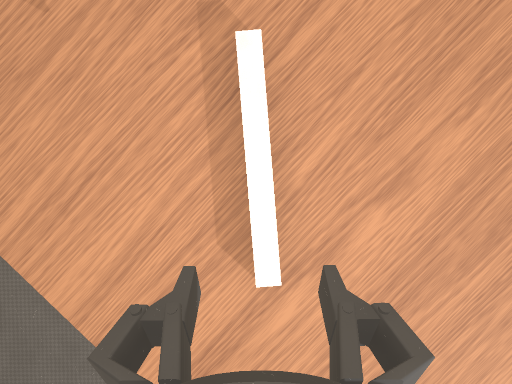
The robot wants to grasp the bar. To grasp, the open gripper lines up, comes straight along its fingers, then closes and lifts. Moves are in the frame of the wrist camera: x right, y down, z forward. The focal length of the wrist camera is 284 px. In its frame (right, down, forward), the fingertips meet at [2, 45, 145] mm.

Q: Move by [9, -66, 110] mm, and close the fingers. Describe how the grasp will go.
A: It's held firmly, and lifts cleanly.

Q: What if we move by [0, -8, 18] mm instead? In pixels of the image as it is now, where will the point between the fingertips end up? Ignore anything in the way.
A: [259, 255]

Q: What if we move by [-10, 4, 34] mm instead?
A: [242, 269]

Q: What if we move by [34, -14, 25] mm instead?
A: [315, 243]

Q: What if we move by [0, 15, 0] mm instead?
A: [259, 308]
